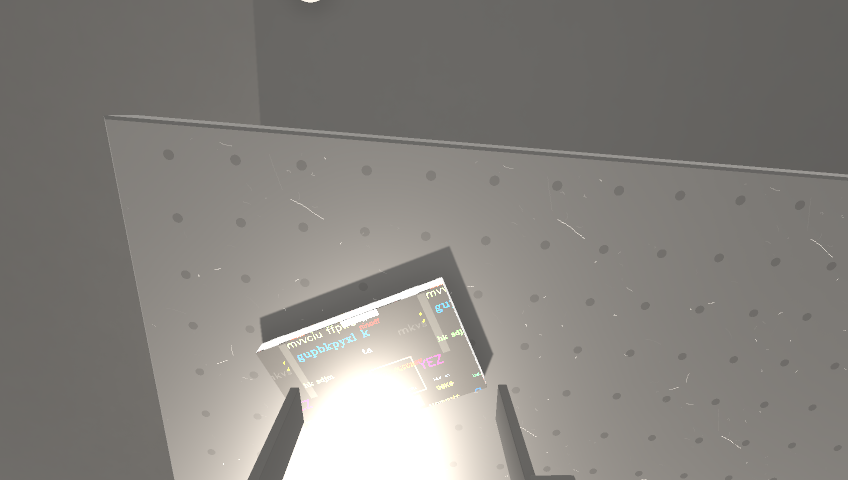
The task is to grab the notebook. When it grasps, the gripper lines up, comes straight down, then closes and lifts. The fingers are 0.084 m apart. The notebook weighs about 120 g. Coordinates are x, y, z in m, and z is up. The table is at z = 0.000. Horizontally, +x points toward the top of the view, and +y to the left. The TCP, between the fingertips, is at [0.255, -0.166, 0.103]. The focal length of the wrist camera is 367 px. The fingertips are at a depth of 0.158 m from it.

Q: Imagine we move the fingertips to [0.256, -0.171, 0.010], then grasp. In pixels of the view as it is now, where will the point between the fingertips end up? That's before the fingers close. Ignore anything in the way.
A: [413, 299]

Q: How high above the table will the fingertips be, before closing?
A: 0.010 m

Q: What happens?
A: It slips out as the fingers close.
